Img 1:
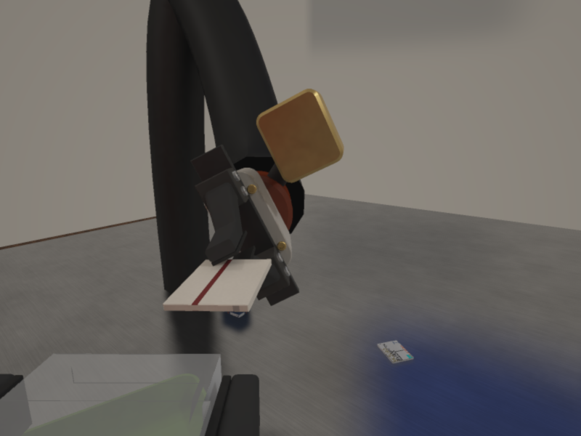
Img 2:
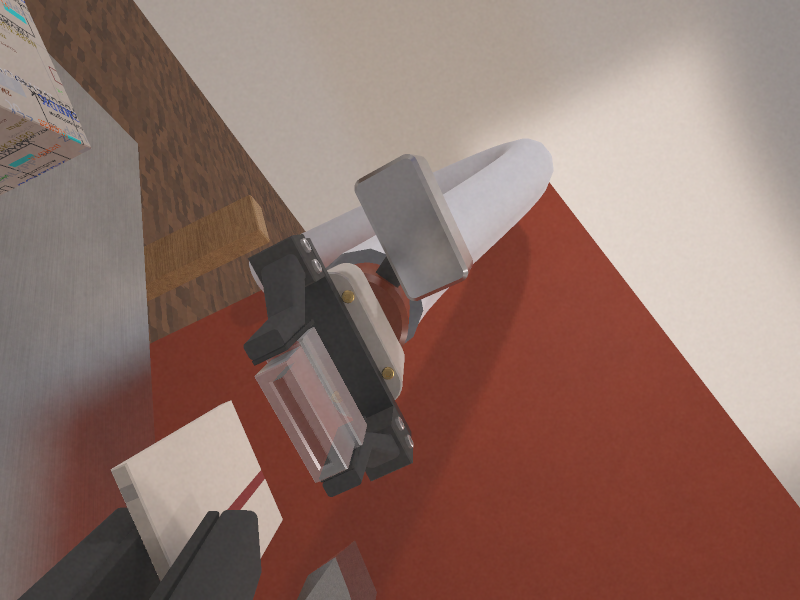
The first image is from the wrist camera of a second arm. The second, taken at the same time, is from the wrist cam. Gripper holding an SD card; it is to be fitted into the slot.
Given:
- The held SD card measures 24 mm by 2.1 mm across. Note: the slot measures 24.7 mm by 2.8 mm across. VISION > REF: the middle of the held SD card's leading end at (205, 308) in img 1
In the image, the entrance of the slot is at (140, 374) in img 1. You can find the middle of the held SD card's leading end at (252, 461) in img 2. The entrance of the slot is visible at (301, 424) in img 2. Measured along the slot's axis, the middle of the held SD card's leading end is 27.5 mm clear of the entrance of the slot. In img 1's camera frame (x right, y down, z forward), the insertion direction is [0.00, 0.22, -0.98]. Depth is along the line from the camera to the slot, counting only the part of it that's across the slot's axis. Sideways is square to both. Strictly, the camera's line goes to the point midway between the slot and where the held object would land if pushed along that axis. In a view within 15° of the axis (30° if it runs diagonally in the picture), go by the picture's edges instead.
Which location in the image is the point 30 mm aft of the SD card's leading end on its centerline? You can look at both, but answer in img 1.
(236, 264)
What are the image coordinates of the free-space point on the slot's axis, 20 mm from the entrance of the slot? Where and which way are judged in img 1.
(175, 322)
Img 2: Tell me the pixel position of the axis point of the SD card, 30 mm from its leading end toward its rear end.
(168, 551)
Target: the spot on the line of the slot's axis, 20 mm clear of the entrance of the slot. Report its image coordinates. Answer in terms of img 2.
(278, 466)
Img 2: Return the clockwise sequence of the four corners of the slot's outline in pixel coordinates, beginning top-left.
(271, 382), (281, 378), (330, 463), (320, 468)
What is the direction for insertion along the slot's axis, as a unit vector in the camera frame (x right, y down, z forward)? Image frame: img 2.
[0.02, -0.19, 0.98]
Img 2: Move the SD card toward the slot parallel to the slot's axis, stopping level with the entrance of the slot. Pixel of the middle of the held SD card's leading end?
(290, 404)
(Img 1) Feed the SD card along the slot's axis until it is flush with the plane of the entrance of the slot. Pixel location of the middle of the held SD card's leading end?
(169, 373)
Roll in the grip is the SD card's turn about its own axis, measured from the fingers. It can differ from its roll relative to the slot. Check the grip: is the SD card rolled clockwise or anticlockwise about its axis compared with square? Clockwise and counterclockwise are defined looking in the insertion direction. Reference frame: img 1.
Anticlockwise
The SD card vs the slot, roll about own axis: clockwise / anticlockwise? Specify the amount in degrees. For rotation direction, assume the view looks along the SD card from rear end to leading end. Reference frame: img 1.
Clockwise, 3°
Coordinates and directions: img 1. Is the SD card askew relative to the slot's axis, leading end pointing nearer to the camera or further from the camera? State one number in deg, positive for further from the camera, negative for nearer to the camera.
7
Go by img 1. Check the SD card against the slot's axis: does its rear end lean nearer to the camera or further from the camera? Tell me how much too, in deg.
Nearer, 7°
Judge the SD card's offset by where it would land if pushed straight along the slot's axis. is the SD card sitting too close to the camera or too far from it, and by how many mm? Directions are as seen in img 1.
too close to the camera, 3 mm
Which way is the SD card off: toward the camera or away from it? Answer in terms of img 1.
Toward the camera, 3 mm.
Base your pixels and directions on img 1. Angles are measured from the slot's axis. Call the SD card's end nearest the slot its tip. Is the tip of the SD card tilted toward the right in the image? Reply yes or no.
no
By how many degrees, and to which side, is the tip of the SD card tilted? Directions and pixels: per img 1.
4° to the left
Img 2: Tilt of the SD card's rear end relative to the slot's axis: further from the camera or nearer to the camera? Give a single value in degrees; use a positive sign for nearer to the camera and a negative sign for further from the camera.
7
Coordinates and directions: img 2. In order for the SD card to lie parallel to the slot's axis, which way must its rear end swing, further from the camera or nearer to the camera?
Further
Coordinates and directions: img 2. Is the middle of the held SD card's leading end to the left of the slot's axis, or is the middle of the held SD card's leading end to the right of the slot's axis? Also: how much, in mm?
Left, 5 mm
